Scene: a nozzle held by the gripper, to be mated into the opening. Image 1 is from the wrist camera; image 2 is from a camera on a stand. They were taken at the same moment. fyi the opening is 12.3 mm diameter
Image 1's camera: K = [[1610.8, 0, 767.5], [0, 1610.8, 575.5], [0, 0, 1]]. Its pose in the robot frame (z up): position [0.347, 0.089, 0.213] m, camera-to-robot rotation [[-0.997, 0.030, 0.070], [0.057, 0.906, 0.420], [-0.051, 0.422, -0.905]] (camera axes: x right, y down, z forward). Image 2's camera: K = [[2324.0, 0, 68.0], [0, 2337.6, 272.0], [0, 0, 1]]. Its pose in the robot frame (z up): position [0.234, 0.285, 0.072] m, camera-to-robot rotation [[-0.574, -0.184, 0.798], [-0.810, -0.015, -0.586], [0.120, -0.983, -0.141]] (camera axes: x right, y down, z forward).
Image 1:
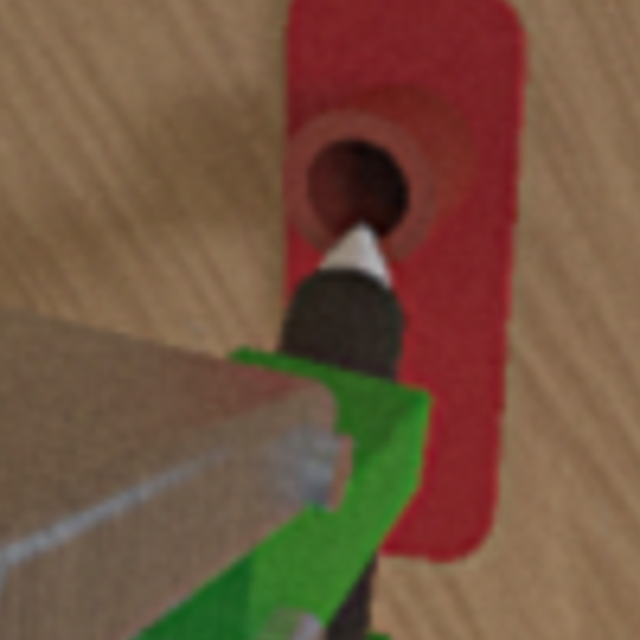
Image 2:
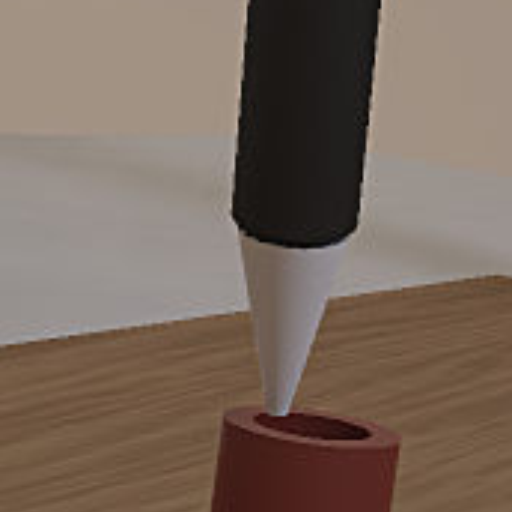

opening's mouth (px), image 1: (358, 190)
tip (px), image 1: (361, 237)
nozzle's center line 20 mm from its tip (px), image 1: (347, 314)
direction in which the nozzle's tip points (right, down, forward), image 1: [-0.13, -0.58, 0.80]
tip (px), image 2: (276, 411)
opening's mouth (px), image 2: (311, 426)
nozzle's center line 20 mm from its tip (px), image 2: (293, 226)
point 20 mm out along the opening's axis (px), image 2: (338, 233)
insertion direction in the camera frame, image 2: [-0.12, 0.98, 0.14]
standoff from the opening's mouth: 1.6 mm
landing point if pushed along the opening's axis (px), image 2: (274, 427)
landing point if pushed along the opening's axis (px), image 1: (365, 234)
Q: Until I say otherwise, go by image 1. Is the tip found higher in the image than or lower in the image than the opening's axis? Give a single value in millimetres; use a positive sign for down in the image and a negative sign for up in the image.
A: +5.1
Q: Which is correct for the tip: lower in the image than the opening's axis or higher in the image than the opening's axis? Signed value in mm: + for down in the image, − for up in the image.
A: +5.1
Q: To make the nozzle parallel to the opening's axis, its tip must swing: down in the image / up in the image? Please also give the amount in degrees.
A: 11 degrees down
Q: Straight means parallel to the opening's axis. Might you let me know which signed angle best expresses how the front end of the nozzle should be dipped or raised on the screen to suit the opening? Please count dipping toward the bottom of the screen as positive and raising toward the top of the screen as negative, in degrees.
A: +11°
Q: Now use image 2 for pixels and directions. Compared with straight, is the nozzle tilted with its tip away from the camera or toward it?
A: It's tilted with its tip away from the camera.
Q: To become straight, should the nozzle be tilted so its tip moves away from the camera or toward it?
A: It should be tilted so its tip moves toward the camera.
